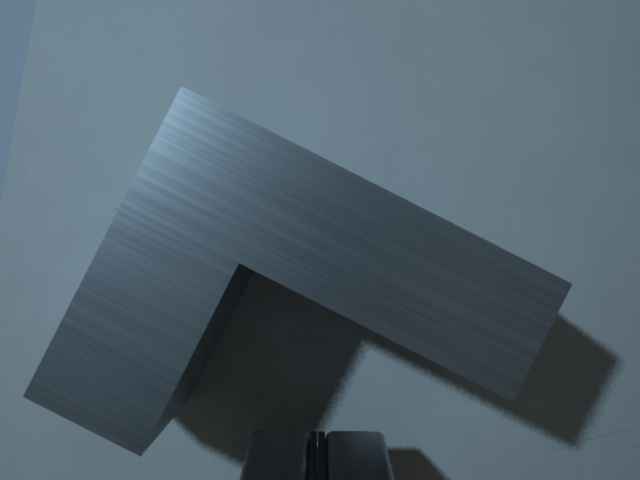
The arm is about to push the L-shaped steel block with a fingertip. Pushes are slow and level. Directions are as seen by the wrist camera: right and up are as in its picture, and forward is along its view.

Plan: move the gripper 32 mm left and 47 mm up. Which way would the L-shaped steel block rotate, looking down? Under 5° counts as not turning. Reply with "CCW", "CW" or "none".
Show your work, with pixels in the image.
The push goes from [317, 477] to [176, 272].
In the image, it goes mostly up.
The center of mass is at [282, 267].
The push's line passes left of the center of mass.
Pushing up, left of the center of mass, turns it clockwise.
Answer: CW
